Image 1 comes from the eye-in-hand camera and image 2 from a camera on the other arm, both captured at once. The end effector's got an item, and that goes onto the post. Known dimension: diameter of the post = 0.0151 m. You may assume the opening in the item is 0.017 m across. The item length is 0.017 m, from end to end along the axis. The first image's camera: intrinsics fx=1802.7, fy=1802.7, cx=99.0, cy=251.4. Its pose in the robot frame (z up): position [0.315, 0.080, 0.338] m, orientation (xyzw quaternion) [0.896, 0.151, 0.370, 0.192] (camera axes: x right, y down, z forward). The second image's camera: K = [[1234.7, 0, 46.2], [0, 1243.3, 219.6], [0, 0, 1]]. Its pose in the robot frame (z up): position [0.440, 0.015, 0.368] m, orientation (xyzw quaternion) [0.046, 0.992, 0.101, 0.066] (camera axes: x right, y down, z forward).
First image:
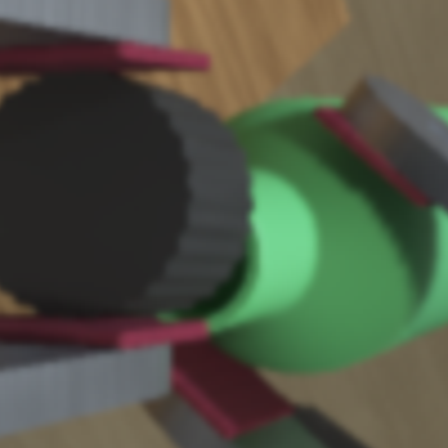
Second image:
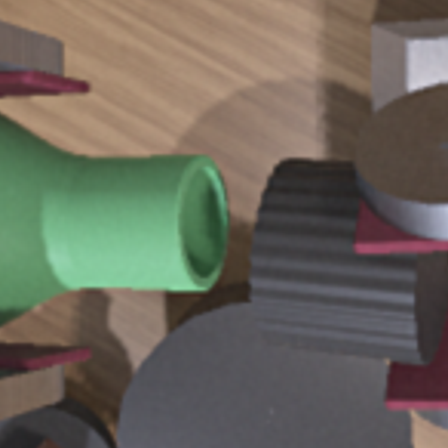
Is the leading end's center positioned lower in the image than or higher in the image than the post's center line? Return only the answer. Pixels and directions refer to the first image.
Higher
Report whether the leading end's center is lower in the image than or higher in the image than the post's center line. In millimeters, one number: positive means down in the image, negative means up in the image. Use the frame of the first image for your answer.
-5.3
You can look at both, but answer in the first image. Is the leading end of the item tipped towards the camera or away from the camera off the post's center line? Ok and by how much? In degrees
Away, 1 degree
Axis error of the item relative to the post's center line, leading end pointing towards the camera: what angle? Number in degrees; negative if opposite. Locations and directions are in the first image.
-1
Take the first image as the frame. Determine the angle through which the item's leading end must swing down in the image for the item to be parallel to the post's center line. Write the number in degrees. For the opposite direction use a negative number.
-4
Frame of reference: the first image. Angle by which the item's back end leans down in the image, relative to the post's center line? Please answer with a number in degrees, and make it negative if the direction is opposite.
-4
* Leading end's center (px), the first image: [145, 202]
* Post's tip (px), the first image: [187, 255]
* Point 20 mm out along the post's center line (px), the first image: [103, 269]
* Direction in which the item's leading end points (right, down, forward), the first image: [0.38, 0.02, 0.92]
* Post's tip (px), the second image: [205, 222]
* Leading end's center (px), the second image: [281, 251]
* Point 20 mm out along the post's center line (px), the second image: [385, 224]
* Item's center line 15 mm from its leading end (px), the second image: [419, 264]
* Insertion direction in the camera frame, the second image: [-0.86, -0.01, 0.51]
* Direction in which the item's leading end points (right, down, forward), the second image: [-0.88, -0.08, 0.47]
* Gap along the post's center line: 7.3 mm
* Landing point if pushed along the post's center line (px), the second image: [219, 250]
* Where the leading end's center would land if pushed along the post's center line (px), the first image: [174, 200]
